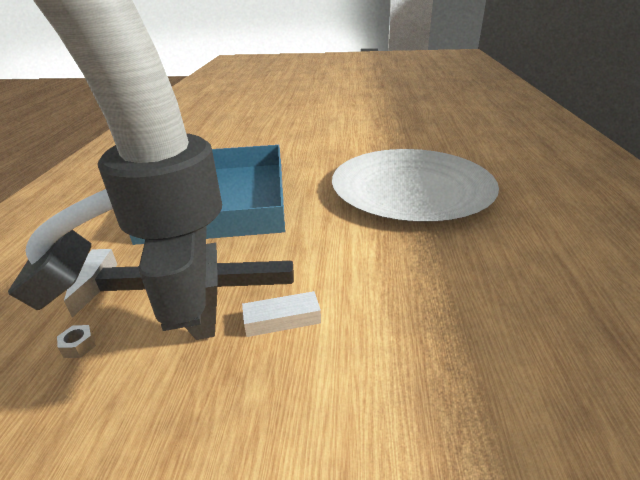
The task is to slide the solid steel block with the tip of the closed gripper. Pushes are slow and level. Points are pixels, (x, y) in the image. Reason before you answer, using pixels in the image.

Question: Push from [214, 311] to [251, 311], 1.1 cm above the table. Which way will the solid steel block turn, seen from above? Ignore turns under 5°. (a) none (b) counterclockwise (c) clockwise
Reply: Center of mass: [281, 313]
The line of the push goes through the center of mass.
That leaves almost no lever to turn it.
Answer: a
